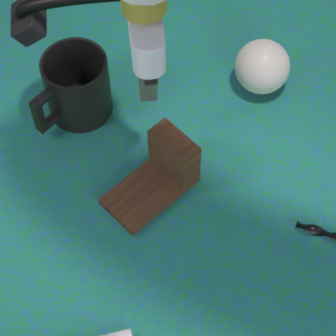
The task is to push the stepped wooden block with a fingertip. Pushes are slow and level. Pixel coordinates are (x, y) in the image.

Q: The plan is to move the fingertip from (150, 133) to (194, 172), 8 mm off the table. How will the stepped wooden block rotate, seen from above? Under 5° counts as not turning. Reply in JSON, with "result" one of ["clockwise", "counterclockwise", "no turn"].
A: {"result": "clockwise"}
